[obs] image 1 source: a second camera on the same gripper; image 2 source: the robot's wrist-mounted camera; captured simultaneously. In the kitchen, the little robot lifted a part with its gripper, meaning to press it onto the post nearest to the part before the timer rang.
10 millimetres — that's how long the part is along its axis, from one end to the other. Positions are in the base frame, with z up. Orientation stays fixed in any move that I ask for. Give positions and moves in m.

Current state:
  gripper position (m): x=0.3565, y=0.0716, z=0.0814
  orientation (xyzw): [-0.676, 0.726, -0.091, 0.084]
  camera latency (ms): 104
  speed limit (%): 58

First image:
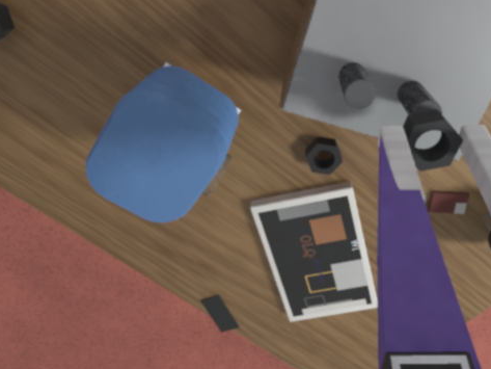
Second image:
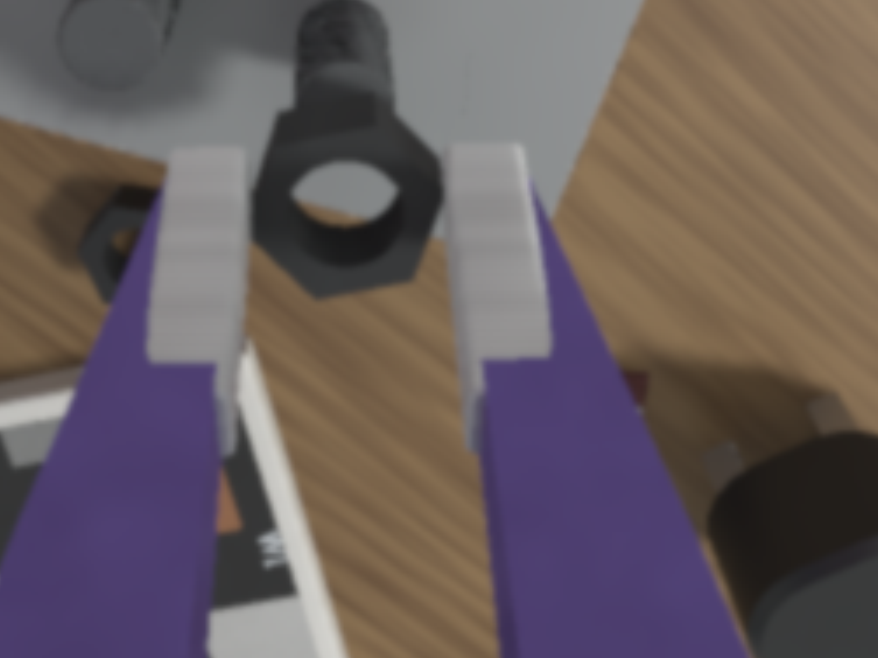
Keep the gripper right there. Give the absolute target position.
x=0.3565, y=0.0716, z=0.0814
